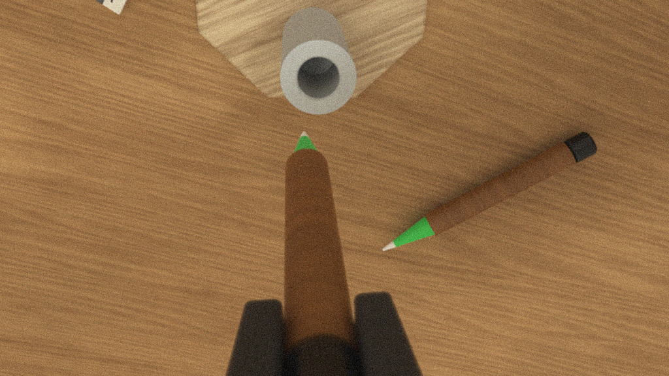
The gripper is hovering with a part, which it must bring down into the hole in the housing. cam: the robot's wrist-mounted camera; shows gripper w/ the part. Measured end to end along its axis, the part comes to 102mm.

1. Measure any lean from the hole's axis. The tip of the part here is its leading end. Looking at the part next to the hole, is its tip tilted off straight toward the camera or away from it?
Its tip is tilted off away from the camera.

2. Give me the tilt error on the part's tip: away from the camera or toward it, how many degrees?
Away from the camera, 2°

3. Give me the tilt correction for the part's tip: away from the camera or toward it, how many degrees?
Toward the camera, 2°

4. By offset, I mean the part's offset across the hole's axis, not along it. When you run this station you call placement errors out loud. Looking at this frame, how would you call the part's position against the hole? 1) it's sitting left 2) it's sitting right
1

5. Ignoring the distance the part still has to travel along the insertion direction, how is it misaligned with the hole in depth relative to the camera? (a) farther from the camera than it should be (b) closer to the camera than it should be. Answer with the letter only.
a
